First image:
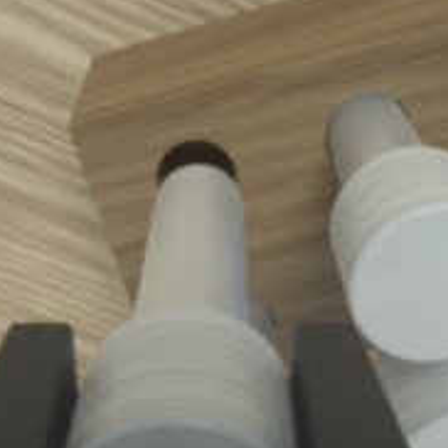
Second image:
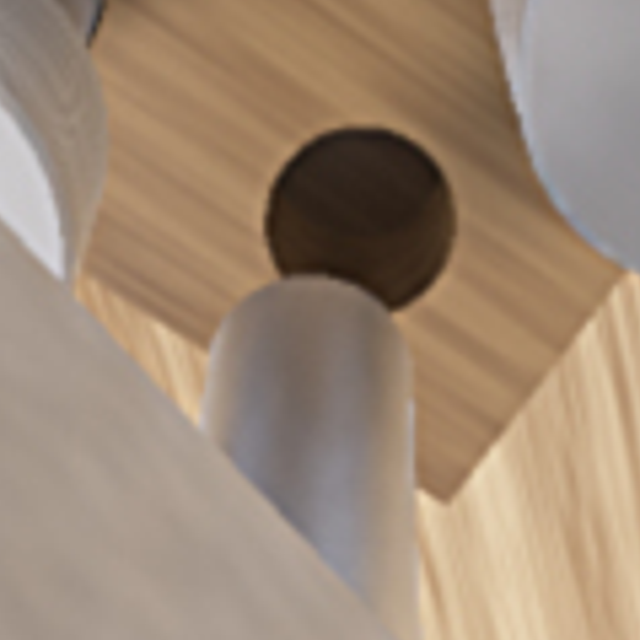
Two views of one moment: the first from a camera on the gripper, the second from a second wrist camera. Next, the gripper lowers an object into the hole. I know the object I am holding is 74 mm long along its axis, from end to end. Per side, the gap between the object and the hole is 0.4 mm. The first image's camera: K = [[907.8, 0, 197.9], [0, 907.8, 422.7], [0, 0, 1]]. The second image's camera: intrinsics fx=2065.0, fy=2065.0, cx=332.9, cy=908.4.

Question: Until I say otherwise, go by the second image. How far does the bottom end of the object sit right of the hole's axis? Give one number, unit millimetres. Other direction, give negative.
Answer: -4

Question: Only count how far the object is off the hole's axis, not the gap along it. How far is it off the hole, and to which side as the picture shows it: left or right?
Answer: 4 mm to the left

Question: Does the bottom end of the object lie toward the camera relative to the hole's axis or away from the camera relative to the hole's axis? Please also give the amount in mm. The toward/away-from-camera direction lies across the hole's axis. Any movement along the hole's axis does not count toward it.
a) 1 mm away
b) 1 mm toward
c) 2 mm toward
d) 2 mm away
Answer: d

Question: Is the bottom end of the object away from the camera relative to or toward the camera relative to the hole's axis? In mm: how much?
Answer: 2 mm away

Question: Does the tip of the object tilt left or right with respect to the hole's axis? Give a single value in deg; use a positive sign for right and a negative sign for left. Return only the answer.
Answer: 1

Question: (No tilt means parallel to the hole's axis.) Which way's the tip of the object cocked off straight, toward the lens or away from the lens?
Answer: Toward

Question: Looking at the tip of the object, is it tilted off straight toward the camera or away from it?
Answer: Toward
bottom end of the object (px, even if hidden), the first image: (199, 206)
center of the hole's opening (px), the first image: (196, 180)
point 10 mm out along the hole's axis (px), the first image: (196, 203)
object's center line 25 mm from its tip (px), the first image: (194, 275)
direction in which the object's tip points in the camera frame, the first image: [0.02, -0.55, 0.83]
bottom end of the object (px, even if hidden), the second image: (310, 368)
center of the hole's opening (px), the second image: (360, 224)
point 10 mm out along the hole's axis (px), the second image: (362, 271)
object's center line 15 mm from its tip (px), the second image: (304, 474)
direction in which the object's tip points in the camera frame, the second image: [0.01, -0.62, 0.78]
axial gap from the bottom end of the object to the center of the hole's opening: 22 mm
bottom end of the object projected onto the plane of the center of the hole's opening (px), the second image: (312, 258)
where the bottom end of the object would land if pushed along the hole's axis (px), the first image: (198, 155)
